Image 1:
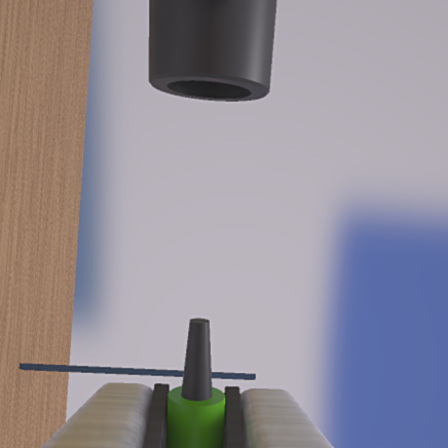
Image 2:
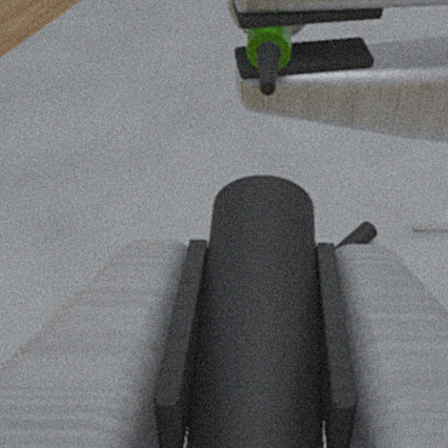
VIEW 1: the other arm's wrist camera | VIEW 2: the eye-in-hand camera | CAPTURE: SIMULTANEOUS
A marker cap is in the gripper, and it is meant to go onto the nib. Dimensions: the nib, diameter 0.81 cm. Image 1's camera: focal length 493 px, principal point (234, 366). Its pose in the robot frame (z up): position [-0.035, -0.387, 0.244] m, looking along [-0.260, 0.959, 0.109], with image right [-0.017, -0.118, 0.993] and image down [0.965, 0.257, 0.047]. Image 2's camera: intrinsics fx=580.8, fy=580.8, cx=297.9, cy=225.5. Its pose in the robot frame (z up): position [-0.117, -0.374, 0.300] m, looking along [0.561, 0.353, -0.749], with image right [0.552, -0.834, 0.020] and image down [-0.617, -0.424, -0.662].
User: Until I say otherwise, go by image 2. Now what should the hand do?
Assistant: It's lined up and straight, so guide it straight on.
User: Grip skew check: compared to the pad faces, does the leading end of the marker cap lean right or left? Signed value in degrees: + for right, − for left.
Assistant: 0
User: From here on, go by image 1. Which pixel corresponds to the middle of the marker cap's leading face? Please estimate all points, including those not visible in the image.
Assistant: (209, 90)
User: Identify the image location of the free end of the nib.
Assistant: (199, 320)
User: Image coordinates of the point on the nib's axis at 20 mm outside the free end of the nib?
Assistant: (206, 142)
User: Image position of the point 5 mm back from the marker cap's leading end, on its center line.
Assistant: (211, 35)
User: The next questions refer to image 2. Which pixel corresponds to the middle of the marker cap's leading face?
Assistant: (263, 209)
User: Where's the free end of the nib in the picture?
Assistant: (267, 89)
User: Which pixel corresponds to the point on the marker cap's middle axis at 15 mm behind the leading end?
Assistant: (260, 311)
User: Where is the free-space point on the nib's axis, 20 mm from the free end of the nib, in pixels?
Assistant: (264, 181)
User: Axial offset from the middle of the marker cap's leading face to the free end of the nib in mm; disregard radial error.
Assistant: 25 mm
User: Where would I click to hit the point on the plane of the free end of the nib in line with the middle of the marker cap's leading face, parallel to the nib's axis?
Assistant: (267, 88)
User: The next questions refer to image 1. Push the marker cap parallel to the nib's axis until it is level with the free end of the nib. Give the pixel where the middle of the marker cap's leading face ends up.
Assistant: (200, 320)
